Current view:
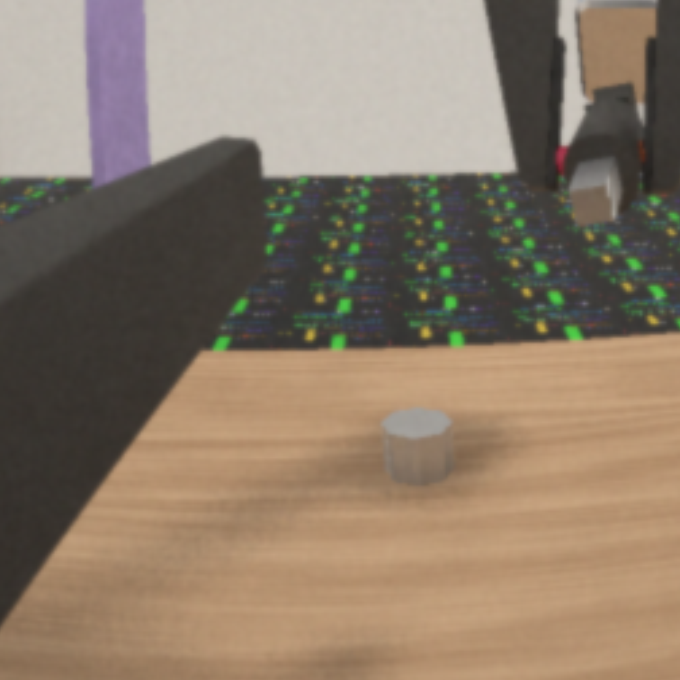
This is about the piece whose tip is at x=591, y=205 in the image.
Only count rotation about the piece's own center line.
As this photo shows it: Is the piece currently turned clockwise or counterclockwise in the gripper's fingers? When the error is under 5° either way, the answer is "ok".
Counterclockwise
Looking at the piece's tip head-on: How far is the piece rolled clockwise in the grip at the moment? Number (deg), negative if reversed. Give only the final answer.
-11
